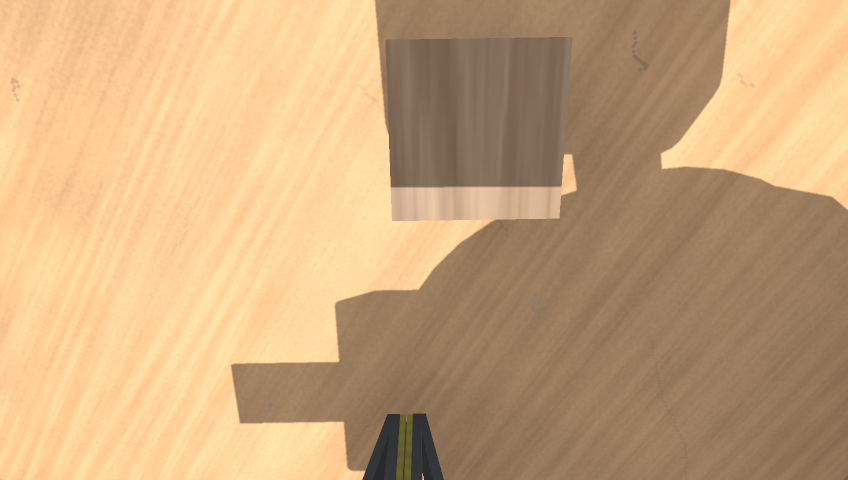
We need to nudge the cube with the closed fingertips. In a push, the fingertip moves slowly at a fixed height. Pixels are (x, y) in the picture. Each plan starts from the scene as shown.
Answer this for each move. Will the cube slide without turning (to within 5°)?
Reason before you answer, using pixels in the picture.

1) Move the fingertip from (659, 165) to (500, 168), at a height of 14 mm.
Center of mass: (468, 128)
Looking along the push, its line passes 6 mm left of the center of mass.
Pushing on the left turns it clockwise.
Answer: No

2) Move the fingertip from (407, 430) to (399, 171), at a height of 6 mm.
Center of mass: (468, 128)
Looking along the push, its line passes 11 mm left of the center of mass.
Pushing on the left turns it clockwise.
Answer: No
